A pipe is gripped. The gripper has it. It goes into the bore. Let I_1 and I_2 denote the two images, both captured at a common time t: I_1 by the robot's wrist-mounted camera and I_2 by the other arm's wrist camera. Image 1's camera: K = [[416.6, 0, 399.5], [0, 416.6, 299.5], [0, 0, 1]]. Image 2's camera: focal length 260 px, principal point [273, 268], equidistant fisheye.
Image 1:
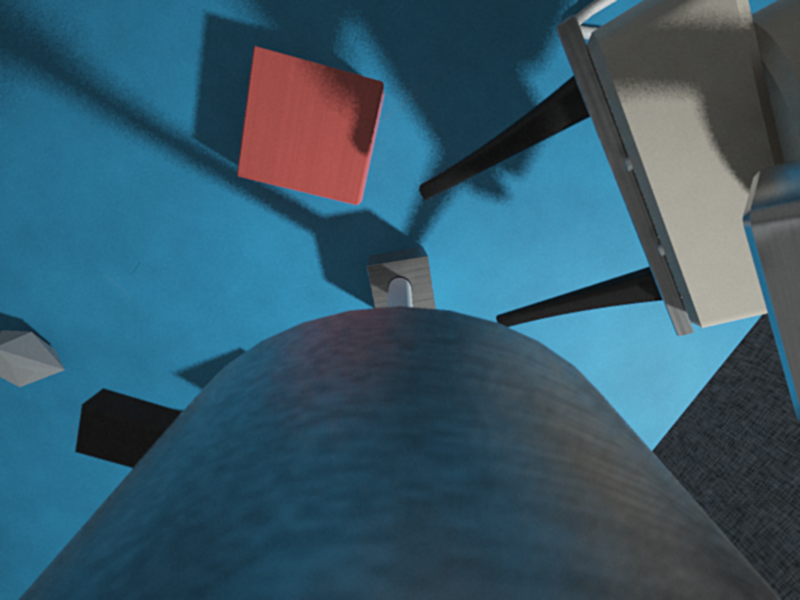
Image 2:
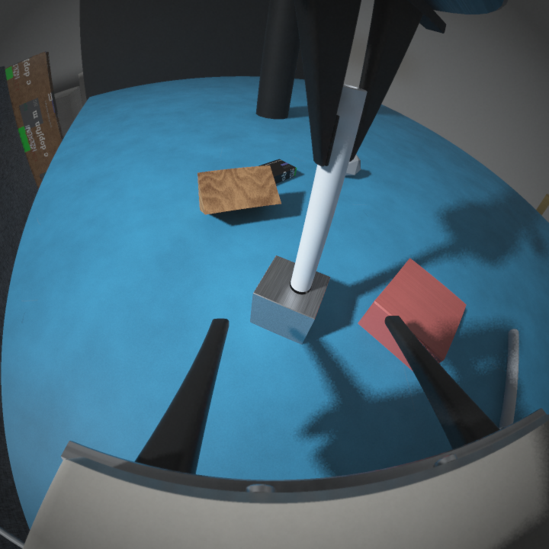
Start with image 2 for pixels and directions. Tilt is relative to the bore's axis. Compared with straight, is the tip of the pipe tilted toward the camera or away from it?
The tip is tilted 2.2° toward the camera.
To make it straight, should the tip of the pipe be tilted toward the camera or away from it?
The tip should be tilted 2.2° away from the camera.
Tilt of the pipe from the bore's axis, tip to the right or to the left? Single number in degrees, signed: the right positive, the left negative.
1.7
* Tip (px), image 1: [399, 288]
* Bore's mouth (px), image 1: [399, 287]
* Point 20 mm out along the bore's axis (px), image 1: [401, 298]
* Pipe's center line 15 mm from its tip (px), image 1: [399, 297]
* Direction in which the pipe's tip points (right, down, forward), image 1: [0.00, -0.31, 0.95]
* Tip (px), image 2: [301, 283]
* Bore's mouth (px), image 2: [300, 285]
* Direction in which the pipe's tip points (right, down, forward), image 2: [-0.11, 0.69, 0.72]
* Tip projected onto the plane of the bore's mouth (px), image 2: [300, 285]
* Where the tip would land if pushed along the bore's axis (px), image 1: [399, 287]
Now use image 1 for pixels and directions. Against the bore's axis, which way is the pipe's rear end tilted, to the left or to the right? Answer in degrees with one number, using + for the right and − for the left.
-1.7
